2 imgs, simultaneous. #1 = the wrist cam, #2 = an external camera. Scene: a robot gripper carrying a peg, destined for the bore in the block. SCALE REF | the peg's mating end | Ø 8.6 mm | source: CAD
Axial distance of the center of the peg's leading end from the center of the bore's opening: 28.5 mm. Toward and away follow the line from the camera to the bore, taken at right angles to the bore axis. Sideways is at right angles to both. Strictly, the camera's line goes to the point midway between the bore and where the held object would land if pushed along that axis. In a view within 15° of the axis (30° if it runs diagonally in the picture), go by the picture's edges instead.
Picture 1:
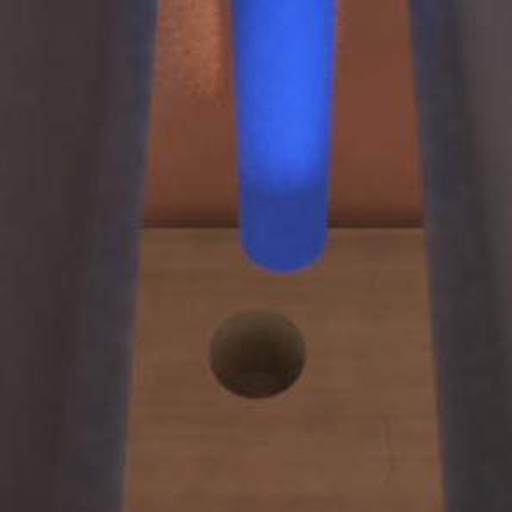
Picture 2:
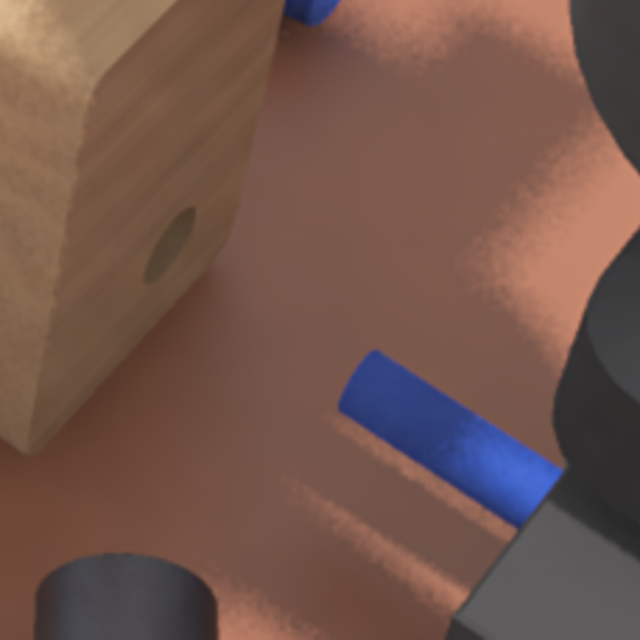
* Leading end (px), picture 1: (282, 233)
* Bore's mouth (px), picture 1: (257, 352)
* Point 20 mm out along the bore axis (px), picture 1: (255, 260)
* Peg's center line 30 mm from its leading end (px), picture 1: (282, 40)
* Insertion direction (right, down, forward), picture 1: [0.00, 0.71, 0.70]
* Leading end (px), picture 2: (357, 380)
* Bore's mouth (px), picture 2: (170, 245)
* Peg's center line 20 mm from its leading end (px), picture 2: (505, 477)
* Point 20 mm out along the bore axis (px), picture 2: (307, 335)
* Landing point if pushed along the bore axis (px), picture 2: (158, 249)
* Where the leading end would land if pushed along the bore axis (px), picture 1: (282, 369)
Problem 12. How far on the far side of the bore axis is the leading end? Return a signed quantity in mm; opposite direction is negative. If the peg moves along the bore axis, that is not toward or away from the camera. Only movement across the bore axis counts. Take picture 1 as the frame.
-2
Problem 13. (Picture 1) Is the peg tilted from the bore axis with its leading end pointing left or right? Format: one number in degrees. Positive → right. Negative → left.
0
